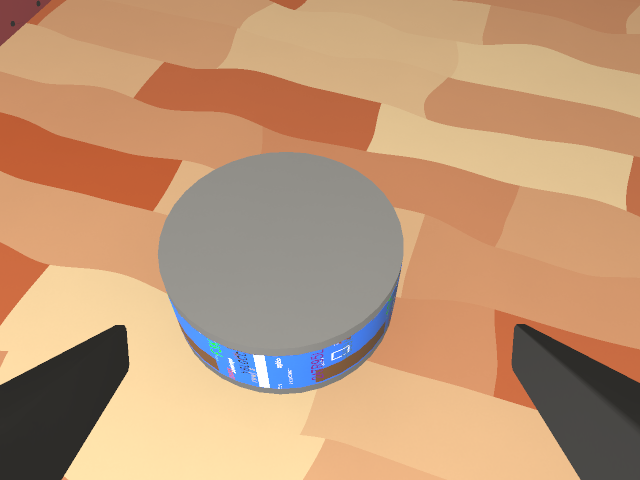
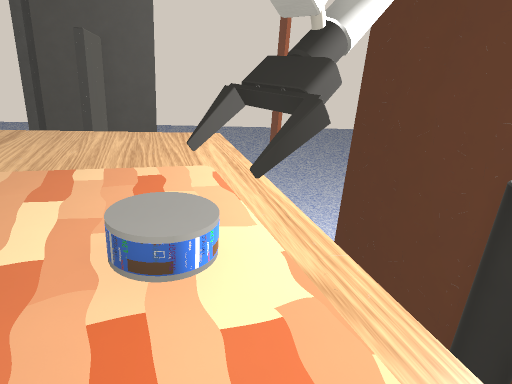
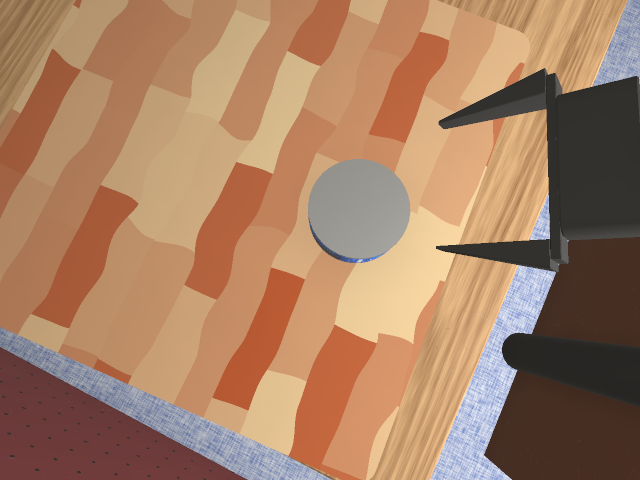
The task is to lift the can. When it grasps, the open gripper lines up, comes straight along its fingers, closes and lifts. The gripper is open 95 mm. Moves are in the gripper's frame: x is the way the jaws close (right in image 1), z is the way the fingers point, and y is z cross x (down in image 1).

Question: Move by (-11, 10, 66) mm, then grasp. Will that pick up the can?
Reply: Yes.

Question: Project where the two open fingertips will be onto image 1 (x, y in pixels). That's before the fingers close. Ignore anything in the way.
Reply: (158, 298) and (422, 298)
